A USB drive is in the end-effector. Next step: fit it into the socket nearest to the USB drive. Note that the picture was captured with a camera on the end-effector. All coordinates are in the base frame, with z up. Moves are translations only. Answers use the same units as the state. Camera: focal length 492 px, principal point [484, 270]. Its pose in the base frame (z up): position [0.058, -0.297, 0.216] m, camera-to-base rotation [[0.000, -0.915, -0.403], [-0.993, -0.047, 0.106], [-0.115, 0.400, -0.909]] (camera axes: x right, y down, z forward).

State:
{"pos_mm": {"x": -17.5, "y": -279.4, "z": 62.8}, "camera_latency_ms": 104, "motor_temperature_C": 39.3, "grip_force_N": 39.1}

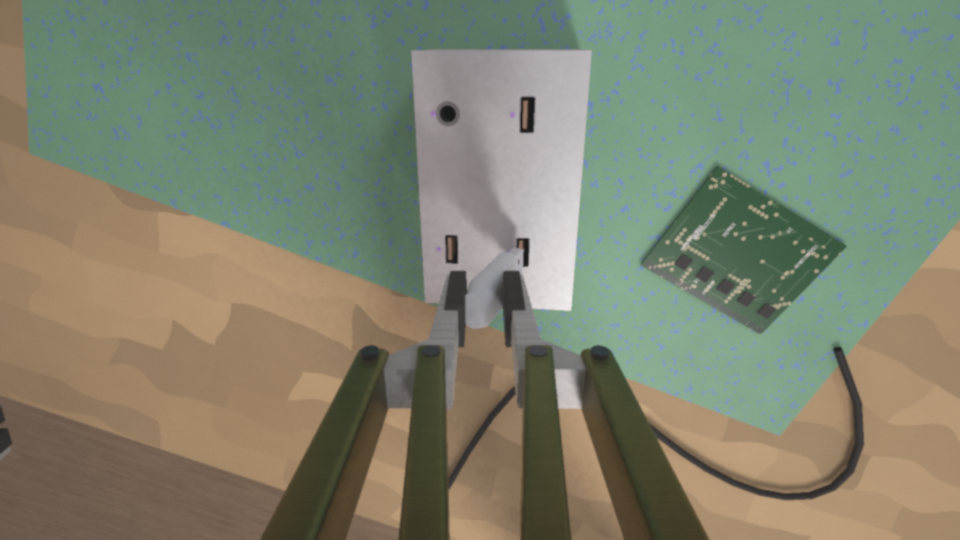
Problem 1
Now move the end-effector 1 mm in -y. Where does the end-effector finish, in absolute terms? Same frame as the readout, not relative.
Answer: {"x": -17.5, "y": -280.4, "z": 62.8}
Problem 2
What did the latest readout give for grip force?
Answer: 39.1 N
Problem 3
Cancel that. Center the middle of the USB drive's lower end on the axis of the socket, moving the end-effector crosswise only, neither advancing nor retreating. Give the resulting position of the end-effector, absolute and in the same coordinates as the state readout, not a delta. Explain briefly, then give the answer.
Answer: Now at {"x": -17.5, "y": -279.4, "z": 62.8}
Move by {"x": 1.3, "y": -1.7, "z": 0.0}
x: -17.5 + 1.3 = -16.2
y: -279.4 - 1.7 = -281.1
z: 62.8 + 0.0 = 62.8
=> {"x": -16.2, "y": -281.1, "z": 62.8}
